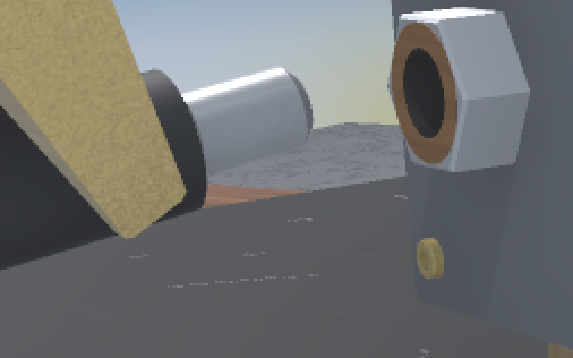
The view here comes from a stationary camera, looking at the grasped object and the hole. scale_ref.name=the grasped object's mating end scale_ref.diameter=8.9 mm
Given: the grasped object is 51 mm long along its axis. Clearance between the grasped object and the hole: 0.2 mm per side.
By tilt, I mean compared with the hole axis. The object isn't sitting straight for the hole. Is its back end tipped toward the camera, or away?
Away

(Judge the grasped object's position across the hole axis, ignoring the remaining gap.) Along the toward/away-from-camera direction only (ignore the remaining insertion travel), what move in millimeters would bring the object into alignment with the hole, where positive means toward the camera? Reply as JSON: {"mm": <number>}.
{"mm": 14.7}

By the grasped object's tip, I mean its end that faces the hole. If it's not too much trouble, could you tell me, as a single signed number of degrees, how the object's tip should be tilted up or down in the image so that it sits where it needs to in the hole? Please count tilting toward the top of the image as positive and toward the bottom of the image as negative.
-8°

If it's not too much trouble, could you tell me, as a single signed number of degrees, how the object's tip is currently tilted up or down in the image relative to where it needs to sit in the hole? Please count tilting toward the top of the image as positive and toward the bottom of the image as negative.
+8°
